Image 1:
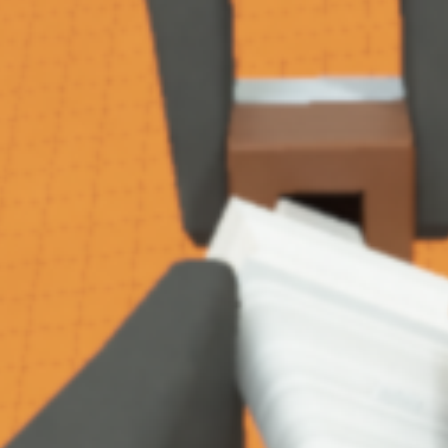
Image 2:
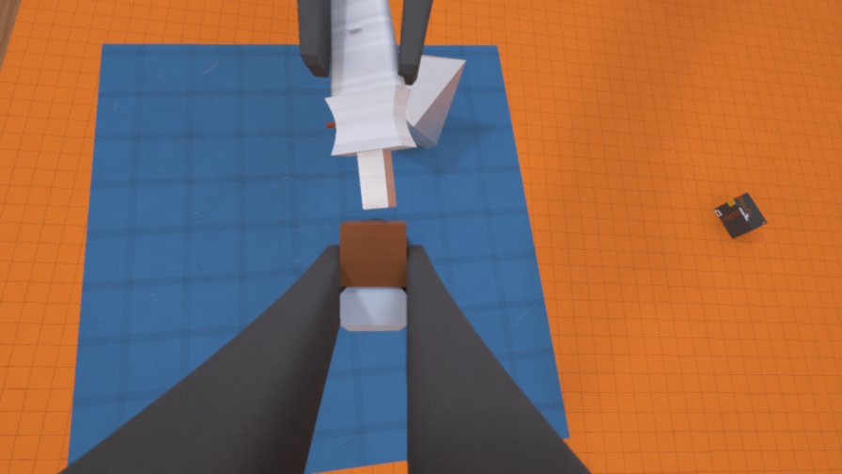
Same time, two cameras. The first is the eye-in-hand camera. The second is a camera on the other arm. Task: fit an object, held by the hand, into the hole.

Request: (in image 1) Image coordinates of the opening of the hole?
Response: (323,218)

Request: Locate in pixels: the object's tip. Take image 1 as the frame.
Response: (308,236)

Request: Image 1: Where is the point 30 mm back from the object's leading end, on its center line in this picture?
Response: (358,383)

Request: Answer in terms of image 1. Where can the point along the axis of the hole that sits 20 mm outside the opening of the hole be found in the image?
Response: (325,304)

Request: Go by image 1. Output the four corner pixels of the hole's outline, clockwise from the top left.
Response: (279,193), (364,190), (366,243), (281,246)

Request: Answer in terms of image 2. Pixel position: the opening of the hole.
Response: (374,221)

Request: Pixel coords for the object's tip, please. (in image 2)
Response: (379,207)

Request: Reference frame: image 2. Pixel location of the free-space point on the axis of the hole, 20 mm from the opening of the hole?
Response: (374,132)

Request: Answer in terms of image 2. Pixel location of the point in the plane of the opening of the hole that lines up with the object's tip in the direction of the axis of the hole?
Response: (380,221)

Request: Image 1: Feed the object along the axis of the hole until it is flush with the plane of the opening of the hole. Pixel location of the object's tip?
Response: (308,224)

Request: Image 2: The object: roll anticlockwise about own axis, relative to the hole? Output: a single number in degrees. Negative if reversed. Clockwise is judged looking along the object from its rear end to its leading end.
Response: -25.1

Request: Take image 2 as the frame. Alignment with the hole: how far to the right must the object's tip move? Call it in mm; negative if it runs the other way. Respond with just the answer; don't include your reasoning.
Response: -1

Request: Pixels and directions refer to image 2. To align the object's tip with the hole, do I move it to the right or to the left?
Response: Left

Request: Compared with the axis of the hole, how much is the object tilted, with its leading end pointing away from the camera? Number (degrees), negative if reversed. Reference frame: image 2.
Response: -0.8

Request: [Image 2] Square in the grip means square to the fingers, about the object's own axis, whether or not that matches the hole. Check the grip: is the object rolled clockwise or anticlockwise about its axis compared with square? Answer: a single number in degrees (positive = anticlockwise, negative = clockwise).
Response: -25.2

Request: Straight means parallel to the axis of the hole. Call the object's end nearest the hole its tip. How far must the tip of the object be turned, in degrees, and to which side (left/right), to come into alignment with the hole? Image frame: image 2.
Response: 5.9 degrees, left

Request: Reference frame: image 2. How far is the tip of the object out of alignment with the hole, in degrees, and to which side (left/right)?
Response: 5.9 degrees, right
